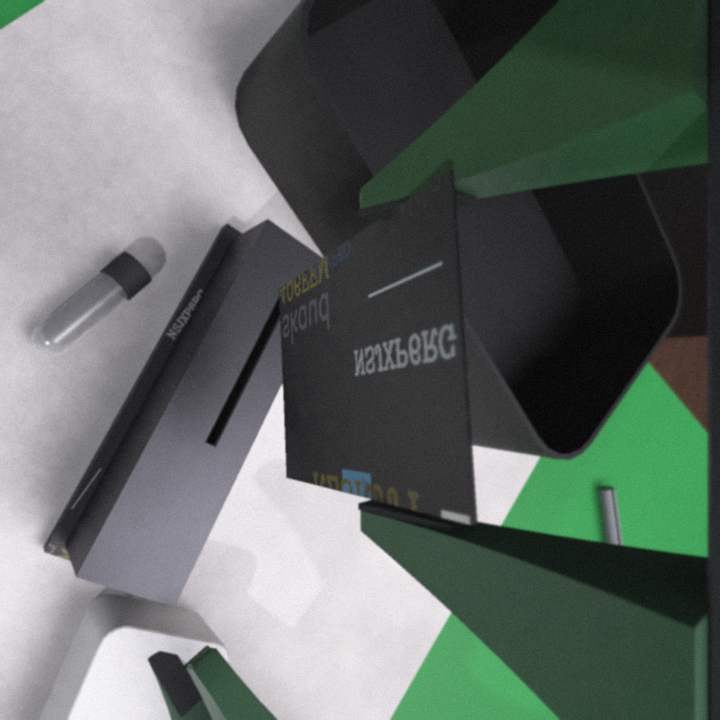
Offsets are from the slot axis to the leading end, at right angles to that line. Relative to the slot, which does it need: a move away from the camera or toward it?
away
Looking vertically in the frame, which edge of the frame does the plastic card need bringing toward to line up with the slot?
The top edge
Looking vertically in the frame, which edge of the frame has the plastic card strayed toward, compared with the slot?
The bottom edge
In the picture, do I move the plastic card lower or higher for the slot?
Move it higher in the picture.
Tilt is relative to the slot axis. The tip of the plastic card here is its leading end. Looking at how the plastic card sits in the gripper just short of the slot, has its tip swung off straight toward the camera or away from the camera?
Its tip has swung 6° away from the camera.
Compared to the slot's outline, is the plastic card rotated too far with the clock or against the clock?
against
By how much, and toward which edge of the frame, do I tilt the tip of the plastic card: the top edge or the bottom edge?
5° toward the top edge
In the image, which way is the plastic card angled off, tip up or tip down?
Tip down
